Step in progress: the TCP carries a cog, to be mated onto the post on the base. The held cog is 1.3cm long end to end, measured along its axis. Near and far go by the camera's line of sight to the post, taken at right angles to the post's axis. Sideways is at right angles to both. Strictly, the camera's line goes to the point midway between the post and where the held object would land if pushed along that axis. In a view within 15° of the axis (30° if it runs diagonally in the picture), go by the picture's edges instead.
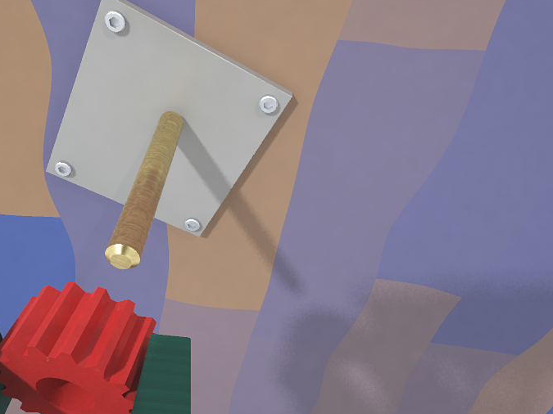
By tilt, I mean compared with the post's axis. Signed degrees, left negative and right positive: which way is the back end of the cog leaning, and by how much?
-6°
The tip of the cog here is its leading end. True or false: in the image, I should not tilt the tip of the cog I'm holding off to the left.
False
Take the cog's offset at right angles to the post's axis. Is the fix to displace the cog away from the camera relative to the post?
Yes
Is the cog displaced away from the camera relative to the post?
No
